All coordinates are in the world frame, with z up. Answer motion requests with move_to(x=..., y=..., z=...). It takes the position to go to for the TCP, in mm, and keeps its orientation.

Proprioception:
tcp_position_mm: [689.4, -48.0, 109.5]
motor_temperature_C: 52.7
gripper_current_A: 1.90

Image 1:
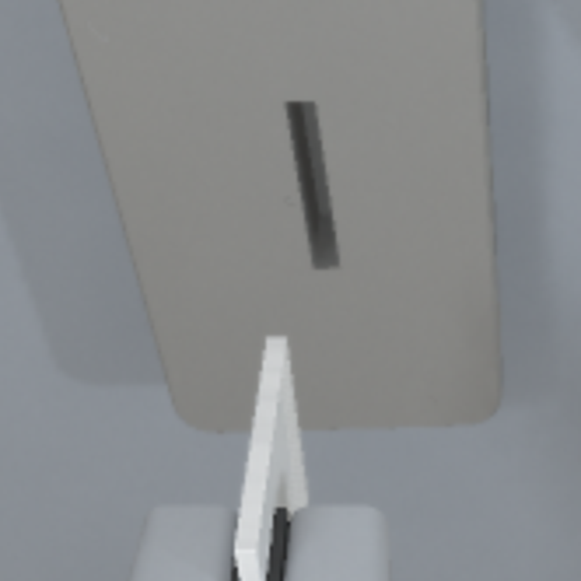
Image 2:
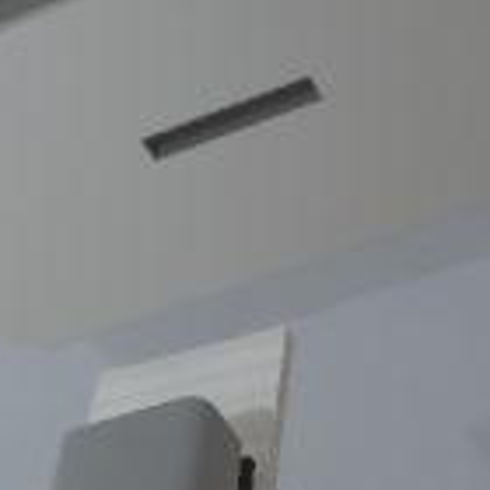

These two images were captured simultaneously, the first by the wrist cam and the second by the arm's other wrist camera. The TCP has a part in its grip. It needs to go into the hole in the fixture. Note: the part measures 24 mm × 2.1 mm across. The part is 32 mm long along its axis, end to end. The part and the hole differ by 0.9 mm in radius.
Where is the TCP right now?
[689.4, -48.0, 109.5]

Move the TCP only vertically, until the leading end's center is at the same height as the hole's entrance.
move_to(x=689.4, y=-48.0, z=64.8)

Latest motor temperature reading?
52.7 C
